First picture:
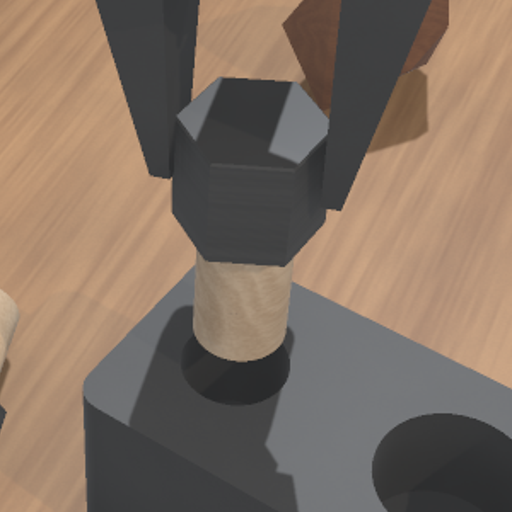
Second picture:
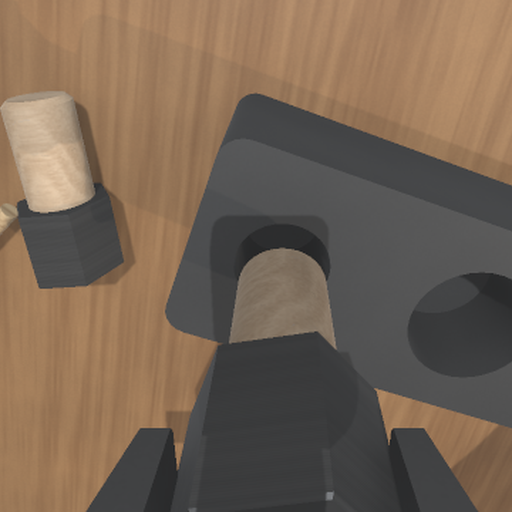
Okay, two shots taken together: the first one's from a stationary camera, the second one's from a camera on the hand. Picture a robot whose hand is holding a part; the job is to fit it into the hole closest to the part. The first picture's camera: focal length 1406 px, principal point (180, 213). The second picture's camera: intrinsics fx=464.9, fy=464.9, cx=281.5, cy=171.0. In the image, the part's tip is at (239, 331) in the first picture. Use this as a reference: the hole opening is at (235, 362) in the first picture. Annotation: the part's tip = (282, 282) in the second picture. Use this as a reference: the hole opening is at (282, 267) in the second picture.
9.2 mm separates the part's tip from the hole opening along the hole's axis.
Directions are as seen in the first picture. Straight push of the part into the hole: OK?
Yes. It's lined up and straight, so push it straight in.
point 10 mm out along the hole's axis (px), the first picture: (237, 334)
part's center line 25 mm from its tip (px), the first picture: (245, 255)
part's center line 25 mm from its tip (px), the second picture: (282, 355)
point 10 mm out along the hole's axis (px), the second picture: (282, 289)
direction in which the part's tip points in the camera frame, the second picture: [0.00, -0.35, 0.93]
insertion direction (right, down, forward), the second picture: [0.00, -0.35, 0.93]
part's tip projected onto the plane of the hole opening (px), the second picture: (282, 262)
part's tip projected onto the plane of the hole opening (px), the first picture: (237, 357)
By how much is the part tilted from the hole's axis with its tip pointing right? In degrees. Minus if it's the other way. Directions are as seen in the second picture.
0
